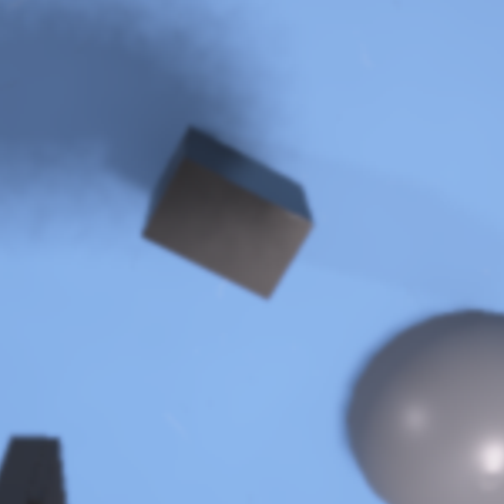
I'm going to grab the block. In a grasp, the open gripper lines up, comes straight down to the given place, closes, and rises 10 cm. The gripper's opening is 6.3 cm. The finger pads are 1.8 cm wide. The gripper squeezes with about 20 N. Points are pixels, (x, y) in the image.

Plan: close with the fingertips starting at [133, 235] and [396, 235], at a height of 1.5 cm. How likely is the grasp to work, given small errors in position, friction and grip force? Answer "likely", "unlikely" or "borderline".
likely
